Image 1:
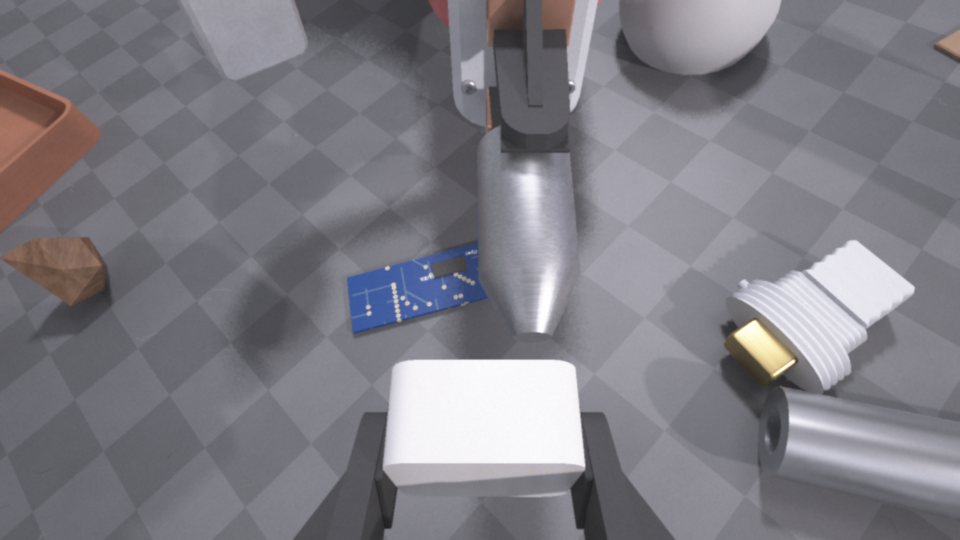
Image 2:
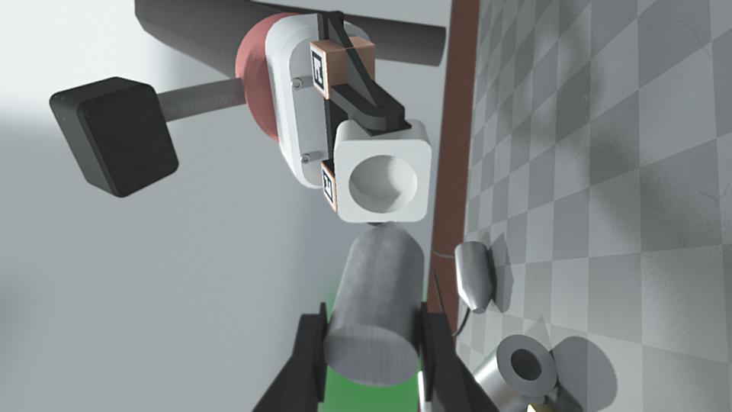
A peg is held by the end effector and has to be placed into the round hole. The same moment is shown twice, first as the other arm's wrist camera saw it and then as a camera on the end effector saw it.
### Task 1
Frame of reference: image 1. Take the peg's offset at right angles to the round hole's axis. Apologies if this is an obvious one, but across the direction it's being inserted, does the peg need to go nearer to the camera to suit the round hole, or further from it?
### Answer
nearer
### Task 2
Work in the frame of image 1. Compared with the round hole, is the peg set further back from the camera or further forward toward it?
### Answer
Further back
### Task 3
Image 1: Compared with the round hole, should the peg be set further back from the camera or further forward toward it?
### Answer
Further forward
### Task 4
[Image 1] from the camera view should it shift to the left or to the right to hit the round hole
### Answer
to the left
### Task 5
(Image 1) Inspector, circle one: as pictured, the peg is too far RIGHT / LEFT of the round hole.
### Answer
Right
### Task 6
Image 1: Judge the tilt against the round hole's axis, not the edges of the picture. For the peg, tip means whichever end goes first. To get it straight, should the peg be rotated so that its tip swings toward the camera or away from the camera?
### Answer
Toward the camera
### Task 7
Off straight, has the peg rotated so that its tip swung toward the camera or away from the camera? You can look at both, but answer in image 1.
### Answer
Away from the camera
